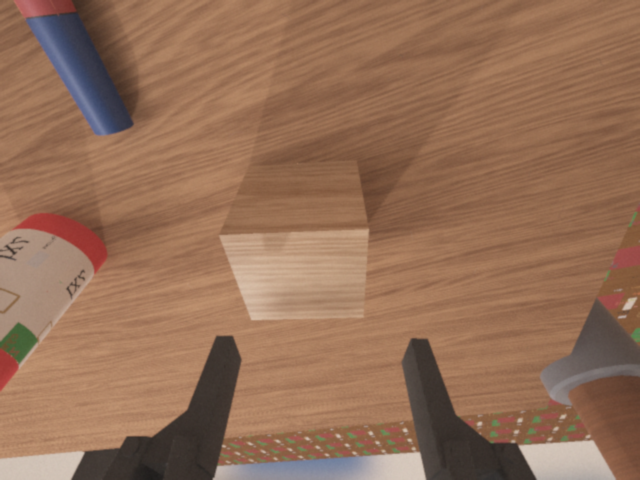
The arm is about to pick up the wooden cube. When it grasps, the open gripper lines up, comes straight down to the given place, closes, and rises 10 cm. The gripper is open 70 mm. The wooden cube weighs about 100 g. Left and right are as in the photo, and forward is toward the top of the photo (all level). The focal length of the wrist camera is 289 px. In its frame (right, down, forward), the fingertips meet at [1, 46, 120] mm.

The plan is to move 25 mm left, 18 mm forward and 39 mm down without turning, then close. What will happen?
A finger hits the wooden cube on the way in.

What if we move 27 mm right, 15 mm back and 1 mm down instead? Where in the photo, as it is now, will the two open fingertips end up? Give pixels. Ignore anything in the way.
[304, 363] and [459, 366]

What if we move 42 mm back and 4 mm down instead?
[254, 380] and [388, 383]

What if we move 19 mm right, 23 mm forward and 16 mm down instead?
[284, 283] and [456, 285]

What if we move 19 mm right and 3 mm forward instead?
[283, 345] and [454, 347]

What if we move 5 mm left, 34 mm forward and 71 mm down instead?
[247, 188] and [380, 189]

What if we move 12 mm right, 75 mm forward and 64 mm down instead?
[267, 111] and [437, 112]

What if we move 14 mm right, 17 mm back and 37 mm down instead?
[284, 301] and [411, 303]

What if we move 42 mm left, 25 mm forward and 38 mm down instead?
[156, 241] and [307, 243]
